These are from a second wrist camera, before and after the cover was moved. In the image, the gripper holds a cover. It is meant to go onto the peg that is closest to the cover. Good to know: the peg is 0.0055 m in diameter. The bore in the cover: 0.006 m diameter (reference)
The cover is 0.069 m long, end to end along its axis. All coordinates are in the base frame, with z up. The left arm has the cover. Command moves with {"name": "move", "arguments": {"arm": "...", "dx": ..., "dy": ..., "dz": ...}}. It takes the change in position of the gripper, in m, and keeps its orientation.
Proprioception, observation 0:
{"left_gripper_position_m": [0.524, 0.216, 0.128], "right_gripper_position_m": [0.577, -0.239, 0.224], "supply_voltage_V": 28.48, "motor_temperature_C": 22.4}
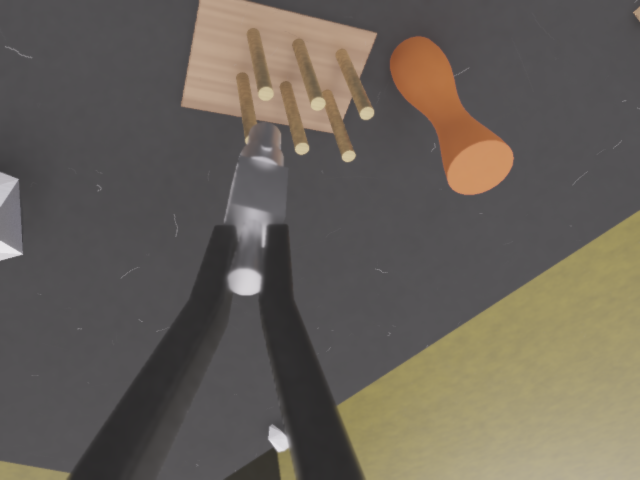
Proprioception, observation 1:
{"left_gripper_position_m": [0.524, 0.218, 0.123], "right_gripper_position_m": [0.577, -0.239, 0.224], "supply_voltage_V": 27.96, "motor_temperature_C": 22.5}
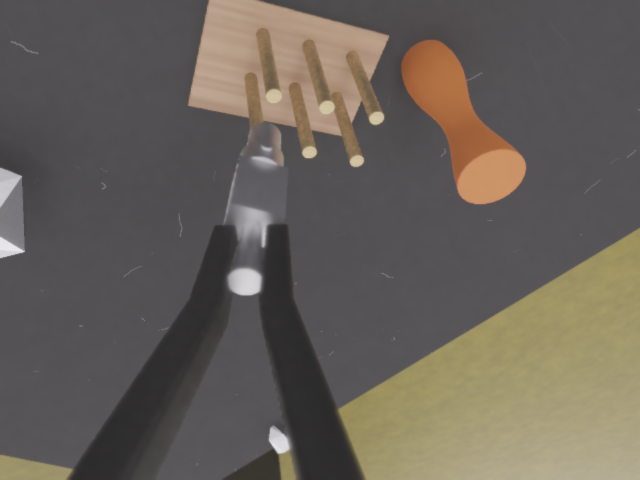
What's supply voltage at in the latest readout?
27.96 V
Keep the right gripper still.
{"name": "move", "arguments": {"arm": "right", "dx": 0.000, "dy": 0.000, "dz": 0.000}}
